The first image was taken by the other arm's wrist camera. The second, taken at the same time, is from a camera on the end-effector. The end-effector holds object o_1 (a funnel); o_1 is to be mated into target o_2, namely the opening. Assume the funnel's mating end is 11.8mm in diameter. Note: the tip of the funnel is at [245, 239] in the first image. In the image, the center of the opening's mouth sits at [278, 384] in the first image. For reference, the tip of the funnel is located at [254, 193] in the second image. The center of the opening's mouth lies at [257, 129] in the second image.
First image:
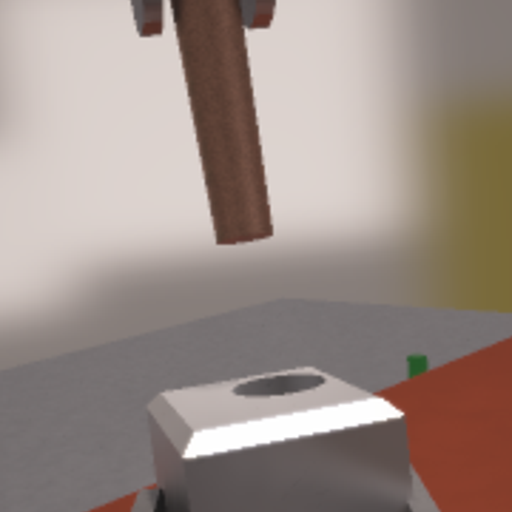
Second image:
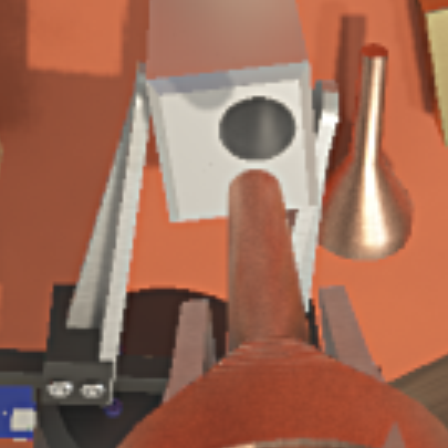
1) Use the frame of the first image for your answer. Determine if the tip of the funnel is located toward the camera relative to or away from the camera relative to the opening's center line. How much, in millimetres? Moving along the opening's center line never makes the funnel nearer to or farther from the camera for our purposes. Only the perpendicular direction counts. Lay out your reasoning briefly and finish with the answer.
The first image: leading end at [245, 239], opening at [278, 384]
The second image: leading end at [254, 193], opening at [257, 129]
Let g be the gap along the axis, d the offset away from the first image's camera, and s the offset to the right in the first image
s ≈ -2.5 mm
In the first image it looks 23.9 mm out along the axis: 0.98 g + 0.2 d = 23.9
In the second image it looks 10.9 mm out along the axis: 0.57 g - 0.79 d + 0.22 s = 10.9
Solving: g = 23.8 mm, d = 2.7 mm
So: 2.7 mm away
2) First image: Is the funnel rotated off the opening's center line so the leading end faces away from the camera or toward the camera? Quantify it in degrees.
8° toward
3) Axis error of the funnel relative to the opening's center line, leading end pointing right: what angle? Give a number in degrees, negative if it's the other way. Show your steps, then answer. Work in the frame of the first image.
Leading end at [245, 239]
30 mm back along its center line: [215, 60]
If it were straight, that would be at [222, 52]
The difference has a component of 8.3 px left
At about 6.18 px/mm, that's 8.3 / 6.18 = 1.3 mm
Its rear end leans asin(1.3 / 30) = 2° that way, so its leading end points right
So: 2
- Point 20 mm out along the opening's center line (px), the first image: [263, 262]
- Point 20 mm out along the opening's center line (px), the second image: [265, 192]
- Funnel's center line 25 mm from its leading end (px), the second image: [262, 275]
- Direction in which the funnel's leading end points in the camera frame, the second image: [-0.04, -0.37, 0.93]
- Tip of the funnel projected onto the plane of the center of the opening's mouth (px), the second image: [246, 116]
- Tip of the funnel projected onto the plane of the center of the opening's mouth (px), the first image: [262, 383]
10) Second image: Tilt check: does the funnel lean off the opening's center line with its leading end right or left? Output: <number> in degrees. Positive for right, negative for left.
0
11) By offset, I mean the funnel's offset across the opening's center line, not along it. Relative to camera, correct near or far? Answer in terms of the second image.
Far
